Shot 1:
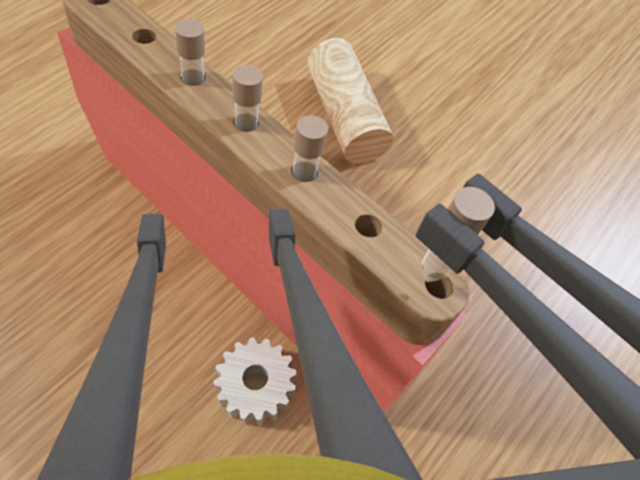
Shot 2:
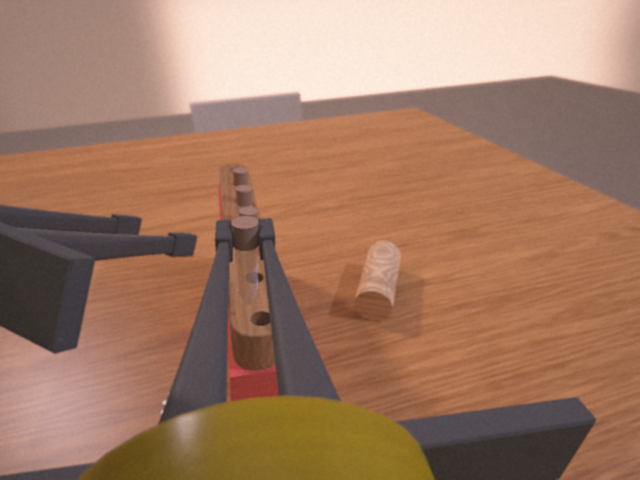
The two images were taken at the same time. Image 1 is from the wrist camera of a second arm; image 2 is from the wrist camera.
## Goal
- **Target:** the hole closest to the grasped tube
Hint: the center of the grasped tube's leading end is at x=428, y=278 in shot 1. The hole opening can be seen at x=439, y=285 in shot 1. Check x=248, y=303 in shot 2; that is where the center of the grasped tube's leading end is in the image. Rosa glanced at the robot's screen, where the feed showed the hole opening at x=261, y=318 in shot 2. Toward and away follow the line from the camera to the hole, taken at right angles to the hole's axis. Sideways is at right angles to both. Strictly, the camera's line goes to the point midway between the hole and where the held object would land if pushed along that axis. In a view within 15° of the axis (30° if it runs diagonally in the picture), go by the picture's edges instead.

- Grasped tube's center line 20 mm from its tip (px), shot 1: x=449, y=243
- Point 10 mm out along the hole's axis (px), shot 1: x=450, y=269
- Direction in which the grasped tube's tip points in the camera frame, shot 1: [-0.12, 0.53, 0.84]
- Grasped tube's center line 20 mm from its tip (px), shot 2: x=246, y=263
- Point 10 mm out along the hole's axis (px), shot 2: x=261, y=299
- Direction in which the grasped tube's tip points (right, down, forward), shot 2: [-0.05, 0.86, 0.50]
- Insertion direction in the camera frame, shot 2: [-0.07, 0.86, 0.50]
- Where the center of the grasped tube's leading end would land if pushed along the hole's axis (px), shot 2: x=248, y=314
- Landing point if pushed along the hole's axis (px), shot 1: x=421, y=288
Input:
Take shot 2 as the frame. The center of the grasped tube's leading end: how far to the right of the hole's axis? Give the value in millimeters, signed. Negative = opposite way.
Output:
-5
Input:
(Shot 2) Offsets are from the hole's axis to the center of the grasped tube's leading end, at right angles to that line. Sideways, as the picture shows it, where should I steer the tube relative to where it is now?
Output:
Further right
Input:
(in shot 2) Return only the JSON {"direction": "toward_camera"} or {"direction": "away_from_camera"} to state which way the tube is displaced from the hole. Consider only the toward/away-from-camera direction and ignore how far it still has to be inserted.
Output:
{"direction": "away_from_camera"}
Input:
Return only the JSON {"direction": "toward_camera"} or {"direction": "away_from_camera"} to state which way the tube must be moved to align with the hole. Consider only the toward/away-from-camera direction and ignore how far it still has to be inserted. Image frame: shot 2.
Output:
{"direction": "toward_camera"}
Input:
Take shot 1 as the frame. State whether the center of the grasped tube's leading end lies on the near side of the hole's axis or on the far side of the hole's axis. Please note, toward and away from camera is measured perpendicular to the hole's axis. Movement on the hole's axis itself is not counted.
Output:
Near side
